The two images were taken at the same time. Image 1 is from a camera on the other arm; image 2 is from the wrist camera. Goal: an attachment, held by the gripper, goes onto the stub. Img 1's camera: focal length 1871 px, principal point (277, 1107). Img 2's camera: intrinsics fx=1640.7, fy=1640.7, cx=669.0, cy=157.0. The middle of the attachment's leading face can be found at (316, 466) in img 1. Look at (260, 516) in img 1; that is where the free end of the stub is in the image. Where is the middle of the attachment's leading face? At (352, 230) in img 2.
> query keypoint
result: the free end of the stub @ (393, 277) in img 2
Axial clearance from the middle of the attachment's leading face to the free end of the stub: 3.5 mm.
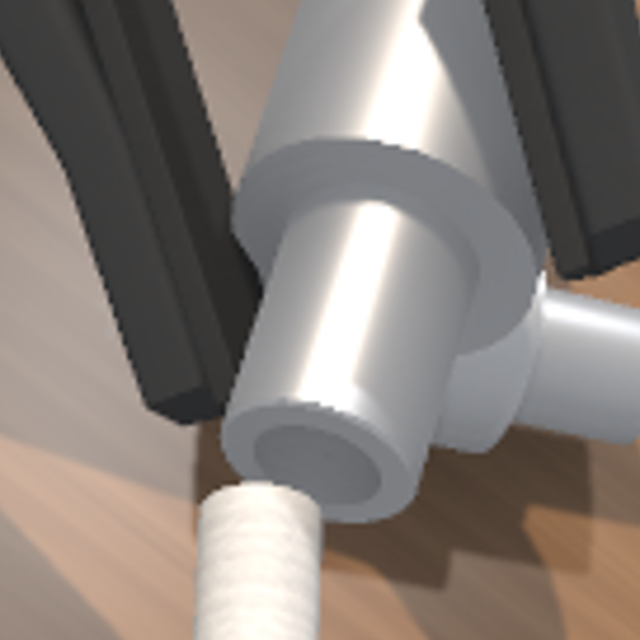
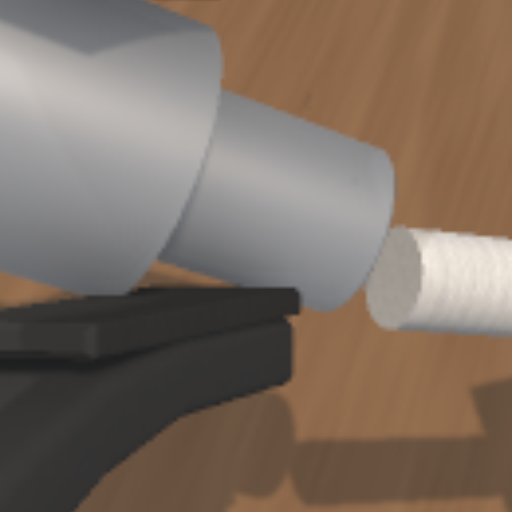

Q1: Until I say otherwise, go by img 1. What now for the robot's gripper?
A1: Tilt the attachment's back end 14° to the left, pivoting on its leading end. Shift the attachment 3.6 mm to the left. Then slide it straight on.
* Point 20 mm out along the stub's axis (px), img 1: (271, 252)
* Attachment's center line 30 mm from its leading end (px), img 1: (431, 98)
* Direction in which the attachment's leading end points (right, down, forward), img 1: [-0.27, 0.94, -0.21]
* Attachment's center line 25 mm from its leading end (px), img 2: (44, 123)
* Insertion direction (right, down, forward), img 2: [0.73, 0.13, 0.67]
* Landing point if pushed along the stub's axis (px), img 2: (389, 234)
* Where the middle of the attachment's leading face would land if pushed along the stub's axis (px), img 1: (315, 514)
